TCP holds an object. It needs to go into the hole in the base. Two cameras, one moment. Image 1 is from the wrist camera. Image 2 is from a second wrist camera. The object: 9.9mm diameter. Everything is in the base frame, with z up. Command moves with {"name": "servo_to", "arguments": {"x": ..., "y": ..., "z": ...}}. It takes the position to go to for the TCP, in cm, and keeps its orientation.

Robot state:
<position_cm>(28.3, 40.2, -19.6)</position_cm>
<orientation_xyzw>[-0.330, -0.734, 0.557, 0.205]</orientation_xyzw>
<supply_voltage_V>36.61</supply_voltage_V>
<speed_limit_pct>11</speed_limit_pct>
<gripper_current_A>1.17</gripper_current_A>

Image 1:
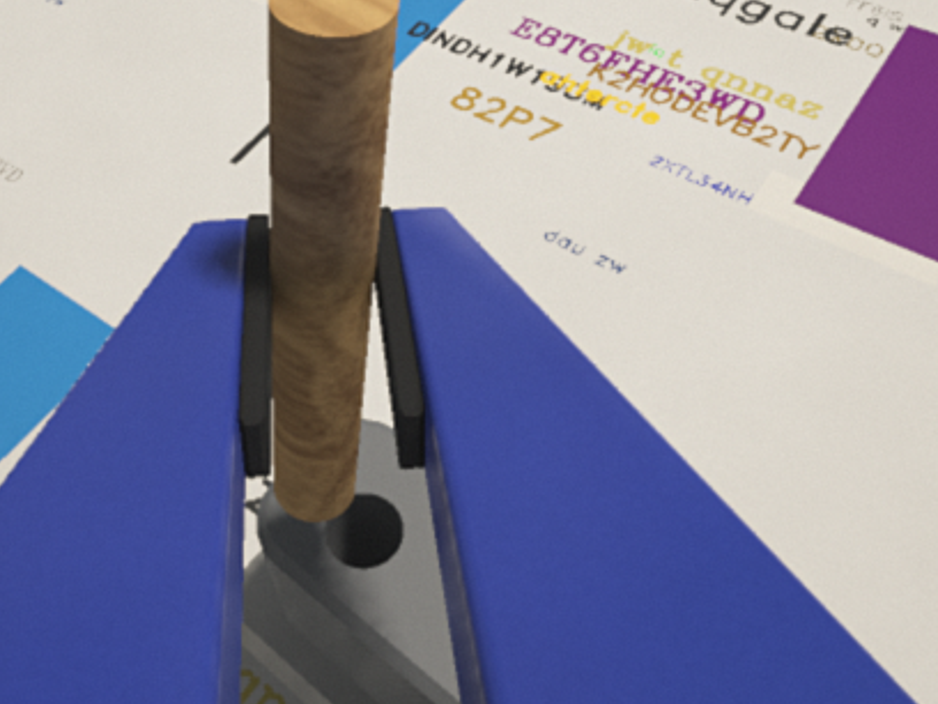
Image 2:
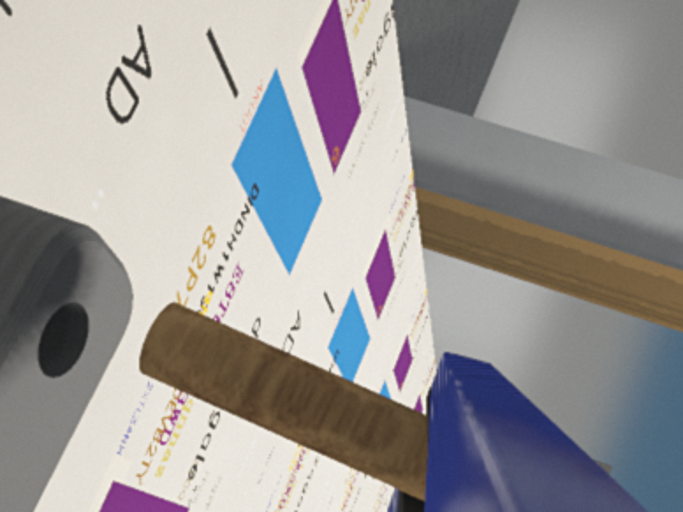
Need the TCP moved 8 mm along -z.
{"name": "servo_to", "arguments": {"x": 28.3, "y": 40.2, "z": -20.4}}
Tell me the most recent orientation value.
[-0.330, -0.734, 0.557, 0.205]
